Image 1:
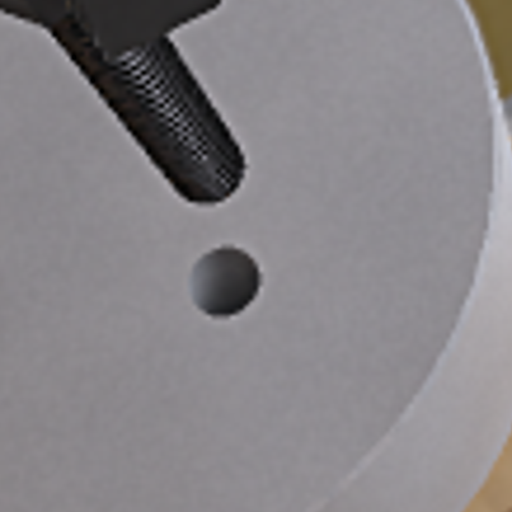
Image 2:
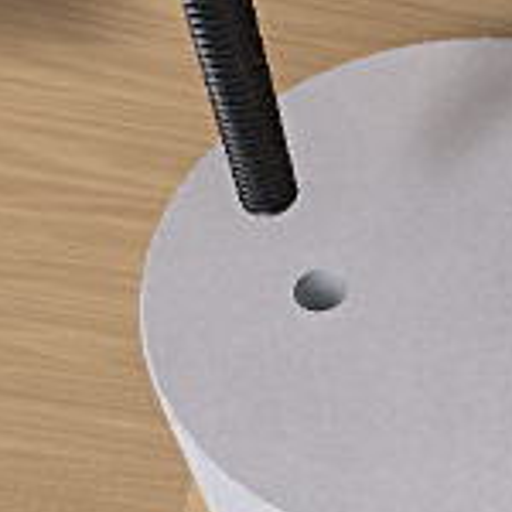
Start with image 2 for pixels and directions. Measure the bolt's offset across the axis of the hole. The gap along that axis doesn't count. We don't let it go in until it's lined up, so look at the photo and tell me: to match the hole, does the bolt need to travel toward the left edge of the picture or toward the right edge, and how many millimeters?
Toward the right edge, 2.9 mm
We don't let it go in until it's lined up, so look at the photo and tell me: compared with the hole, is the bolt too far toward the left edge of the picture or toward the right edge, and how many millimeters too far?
Toward the left edge, 2.9 mm
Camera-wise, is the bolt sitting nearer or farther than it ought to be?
nearer
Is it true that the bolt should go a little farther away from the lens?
Yes
